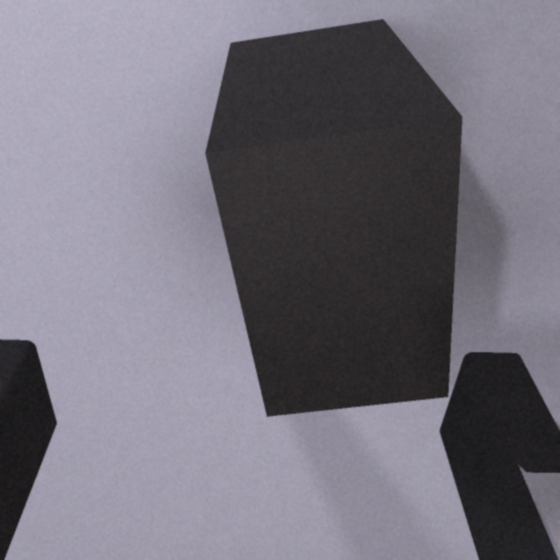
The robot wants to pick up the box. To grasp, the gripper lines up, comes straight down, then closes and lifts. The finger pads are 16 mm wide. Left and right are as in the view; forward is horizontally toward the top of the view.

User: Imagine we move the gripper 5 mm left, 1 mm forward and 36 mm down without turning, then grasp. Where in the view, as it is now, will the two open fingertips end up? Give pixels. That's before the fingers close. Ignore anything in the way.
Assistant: [77, 255] and [382, 265]

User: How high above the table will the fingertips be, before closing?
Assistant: 53 mm

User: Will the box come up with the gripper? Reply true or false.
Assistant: false

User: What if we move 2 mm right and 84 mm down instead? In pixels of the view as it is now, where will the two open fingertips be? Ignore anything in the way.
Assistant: [150, 163] and [378, 172]

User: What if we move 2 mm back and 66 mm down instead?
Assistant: [132, 200] and [381, 209]
